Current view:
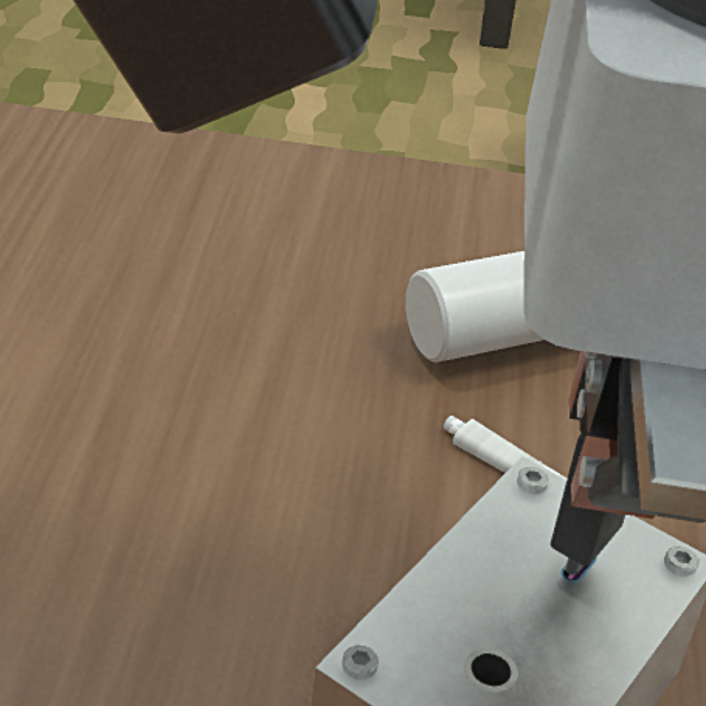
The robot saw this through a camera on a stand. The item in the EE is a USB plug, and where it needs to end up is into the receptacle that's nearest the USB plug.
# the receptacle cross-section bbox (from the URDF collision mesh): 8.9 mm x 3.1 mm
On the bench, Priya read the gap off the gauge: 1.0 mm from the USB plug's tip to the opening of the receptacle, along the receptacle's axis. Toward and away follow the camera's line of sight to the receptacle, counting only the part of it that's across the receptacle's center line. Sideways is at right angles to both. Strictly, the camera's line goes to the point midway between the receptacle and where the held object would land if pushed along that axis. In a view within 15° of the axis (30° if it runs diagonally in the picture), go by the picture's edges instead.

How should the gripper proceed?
It's lined up and straight, so slide it straight in.
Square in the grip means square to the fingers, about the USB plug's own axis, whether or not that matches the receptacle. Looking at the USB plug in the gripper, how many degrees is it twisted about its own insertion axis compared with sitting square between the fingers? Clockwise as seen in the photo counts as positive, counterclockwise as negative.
30.1°
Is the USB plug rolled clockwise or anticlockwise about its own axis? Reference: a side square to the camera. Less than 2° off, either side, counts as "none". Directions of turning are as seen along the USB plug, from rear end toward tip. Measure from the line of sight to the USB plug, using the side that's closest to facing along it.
Clockwise
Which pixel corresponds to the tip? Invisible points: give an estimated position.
(578, 561)
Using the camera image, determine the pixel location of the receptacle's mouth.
(578, 565)
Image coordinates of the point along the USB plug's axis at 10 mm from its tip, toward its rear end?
(589, 524)
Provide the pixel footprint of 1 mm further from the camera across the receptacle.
3.8
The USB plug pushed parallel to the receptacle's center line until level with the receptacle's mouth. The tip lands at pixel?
(577, 565)
